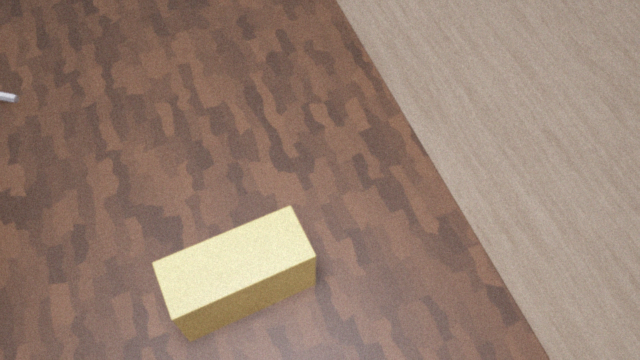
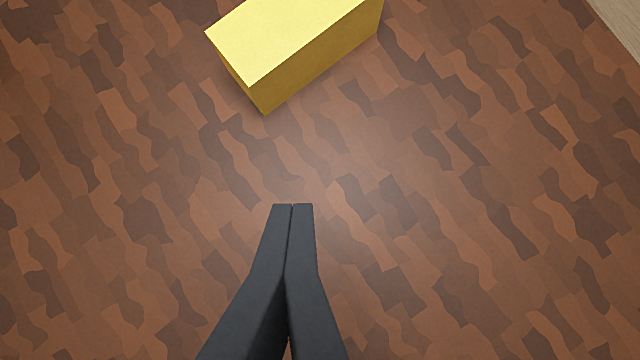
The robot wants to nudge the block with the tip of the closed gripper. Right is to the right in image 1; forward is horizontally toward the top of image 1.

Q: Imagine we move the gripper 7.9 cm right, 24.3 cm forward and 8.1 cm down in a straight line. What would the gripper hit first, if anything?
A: Nothing
